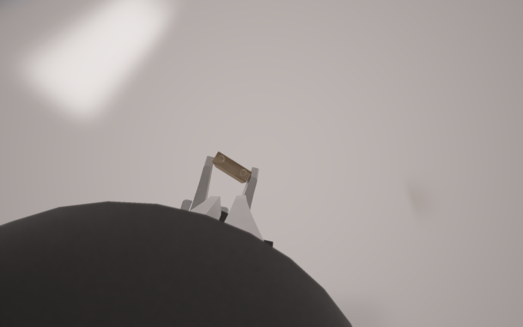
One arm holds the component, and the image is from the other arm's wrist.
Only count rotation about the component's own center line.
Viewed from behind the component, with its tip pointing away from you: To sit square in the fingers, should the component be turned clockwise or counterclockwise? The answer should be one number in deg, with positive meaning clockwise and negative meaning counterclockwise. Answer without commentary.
18

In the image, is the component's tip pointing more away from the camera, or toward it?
Toward

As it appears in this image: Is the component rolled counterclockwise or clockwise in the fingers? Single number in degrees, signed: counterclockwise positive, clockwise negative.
-18

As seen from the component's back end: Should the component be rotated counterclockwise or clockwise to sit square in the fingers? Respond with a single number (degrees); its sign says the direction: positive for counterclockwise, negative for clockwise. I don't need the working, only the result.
-18
